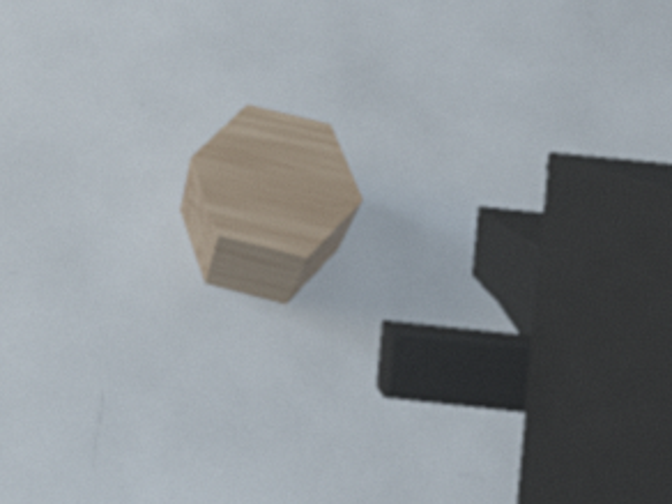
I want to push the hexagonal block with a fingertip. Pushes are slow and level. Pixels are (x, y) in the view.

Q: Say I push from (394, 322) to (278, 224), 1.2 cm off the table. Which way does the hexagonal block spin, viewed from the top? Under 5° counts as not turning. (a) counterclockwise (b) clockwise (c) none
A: c
